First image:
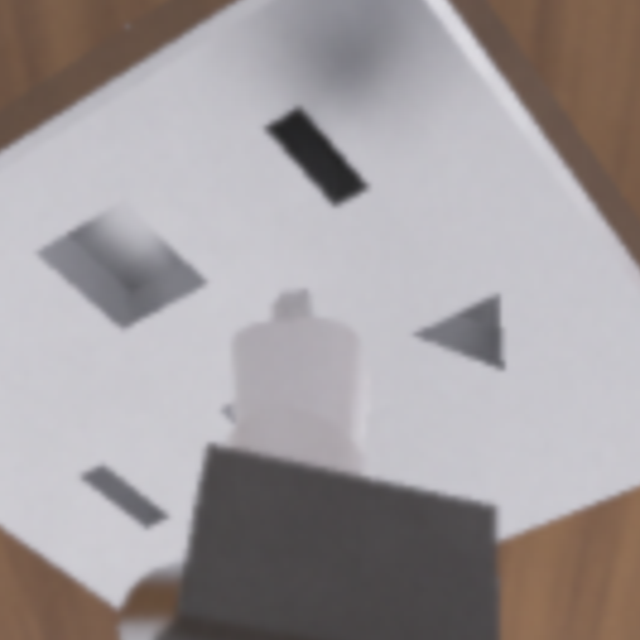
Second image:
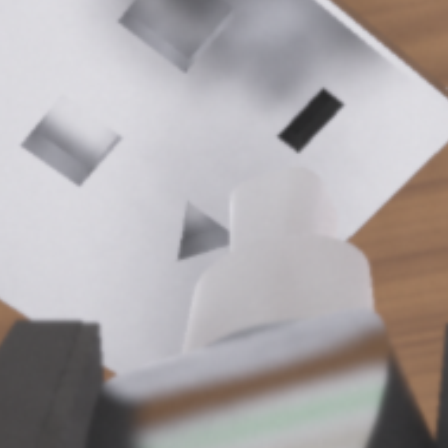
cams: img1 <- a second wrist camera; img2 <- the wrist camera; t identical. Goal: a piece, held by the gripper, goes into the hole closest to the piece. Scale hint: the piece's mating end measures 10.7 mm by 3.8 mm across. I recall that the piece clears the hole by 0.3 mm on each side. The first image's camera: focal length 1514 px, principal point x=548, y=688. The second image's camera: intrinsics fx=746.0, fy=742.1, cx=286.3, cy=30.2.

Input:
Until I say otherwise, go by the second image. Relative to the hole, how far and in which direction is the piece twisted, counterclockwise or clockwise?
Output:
It's twisted 29° clockwise.
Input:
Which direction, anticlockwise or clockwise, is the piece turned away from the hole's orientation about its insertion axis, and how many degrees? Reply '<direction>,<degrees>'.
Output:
clockwise,29
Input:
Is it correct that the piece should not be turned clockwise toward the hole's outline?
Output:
Yes
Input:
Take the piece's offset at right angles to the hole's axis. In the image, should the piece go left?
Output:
No
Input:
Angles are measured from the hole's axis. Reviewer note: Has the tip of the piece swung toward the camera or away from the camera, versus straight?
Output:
The tip has swung 5° toward the camera.
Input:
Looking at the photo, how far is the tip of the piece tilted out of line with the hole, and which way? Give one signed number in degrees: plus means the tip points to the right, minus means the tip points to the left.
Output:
2°
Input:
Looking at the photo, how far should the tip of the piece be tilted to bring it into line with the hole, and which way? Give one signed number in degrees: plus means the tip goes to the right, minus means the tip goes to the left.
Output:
-2°
